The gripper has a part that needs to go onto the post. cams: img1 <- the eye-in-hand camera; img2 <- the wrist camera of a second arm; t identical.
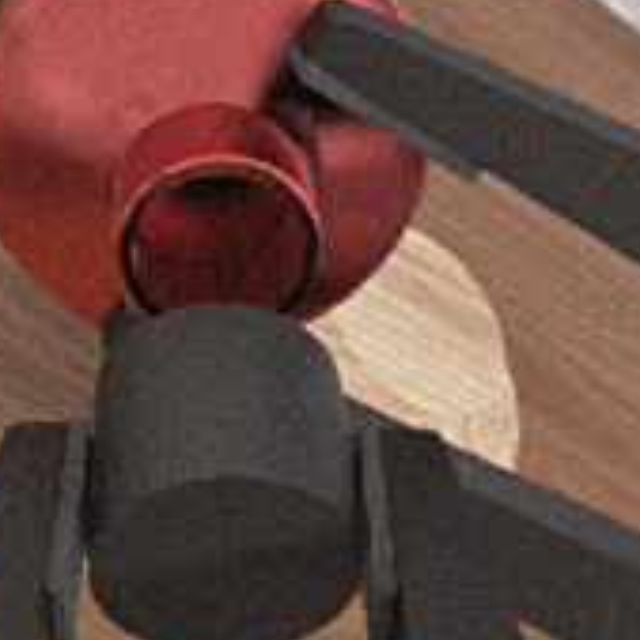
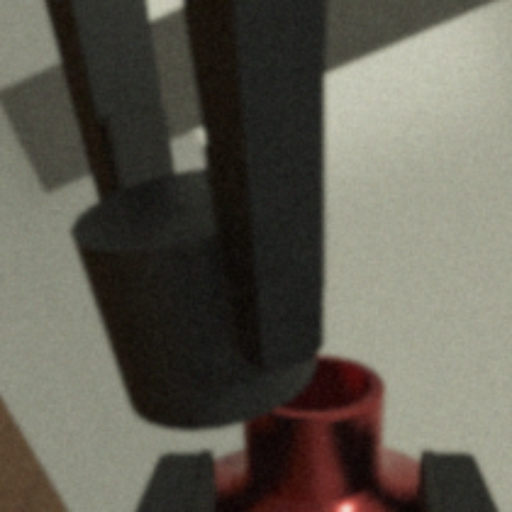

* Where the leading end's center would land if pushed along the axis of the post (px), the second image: [224, 409]
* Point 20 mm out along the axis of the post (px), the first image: [234, 364]
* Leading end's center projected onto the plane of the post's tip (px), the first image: [215, 373]
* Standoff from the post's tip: 4.4 mm

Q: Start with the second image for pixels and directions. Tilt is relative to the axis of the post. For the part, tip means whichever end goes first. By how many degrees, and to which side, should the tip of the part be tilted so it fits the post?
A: 9° to the left

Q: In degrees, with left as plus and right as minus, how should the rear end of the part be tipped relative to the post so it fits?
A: -9°

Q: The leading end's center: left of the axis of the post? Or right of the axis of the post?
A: Left

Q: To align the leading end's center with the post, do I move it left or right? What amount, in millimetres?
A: Right, 12.0 mm
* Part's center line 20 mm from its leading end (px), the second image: [182, 229]
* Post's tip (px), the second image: [312, 384]
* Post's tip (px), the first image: [219, 254]

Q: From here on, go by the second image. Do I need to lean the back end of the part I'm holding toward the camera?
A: No.

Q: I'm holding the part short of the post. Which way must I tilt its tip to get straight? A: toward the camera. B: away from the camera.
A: A
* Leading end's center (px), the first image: [218, 397]

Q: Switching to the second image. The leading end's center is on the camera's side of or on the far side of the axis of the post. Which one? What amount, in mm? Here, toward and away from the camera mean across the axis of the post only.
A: Camera's side, 6.3 mm

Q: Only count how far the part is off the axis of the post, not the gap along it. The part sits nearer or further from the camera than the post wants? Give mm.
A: Nearer, 6.3 mm.
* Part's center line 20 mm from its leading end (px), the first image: [225, 548]
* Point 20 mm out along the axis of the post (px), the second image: [310, 240]
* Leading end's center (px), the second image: [222, 378]

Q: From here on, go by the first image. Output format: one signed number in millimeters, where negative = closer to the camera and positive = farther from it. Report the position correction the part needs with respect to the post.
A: -13.4

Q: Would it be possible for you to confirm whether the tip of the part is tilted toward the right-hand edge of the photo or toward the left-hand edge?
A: It is tilted toward the right-hand edge.

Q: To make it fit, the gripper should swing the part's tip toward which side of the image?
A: Left
